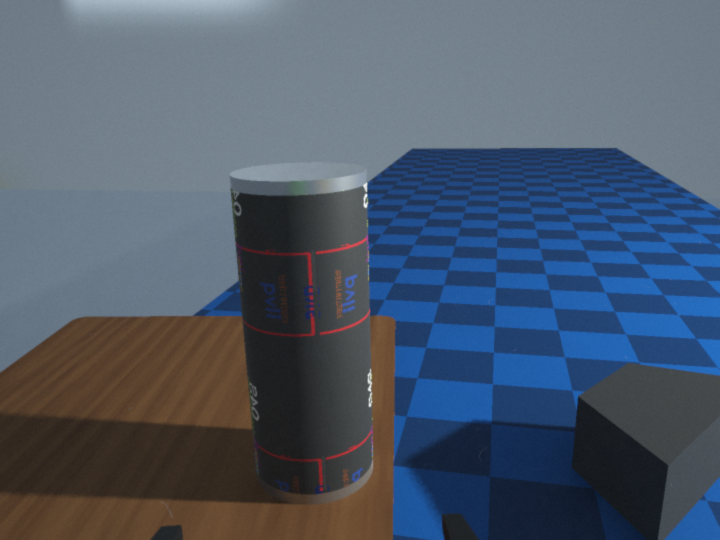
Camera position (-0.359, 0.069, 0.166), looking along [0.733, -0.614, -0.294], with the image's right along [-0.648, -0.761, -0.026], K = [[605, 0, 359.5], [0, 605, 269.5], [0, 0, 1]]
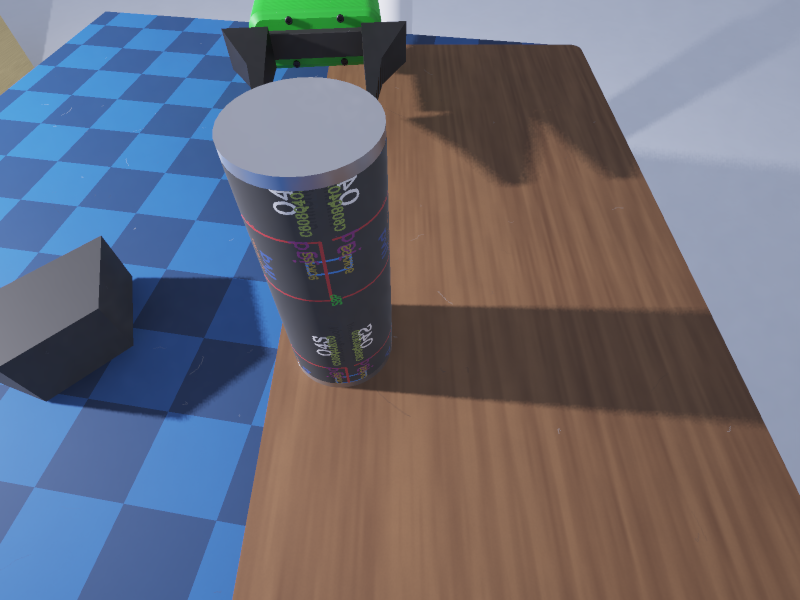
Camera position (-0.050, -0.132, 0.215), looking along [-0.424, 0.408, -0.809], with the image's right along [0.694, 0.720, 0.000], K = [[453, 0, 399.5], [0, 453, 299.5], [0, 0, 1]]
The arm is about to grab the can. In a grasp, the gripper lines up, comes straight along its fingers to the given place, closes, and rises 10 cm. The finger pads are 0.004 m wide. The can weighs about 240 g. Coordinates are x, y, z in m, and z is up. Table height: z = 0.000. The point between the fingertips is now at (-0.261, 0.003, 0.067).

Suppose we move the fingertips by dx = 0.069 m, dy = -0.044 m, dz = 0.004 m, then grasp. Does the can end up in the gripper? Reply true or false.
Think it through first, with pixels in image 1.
Open fingertips: (213, 364) and (382, 357)
Their height above the table: 0.071 m
Way in: clear.
Between the pads: nothing. They close 0.011 m short of it.
Answer: false

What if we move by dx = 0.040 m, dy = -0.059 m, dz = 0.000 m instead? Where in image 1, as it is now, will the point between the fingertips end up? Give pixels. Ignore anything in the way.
(384, 384)
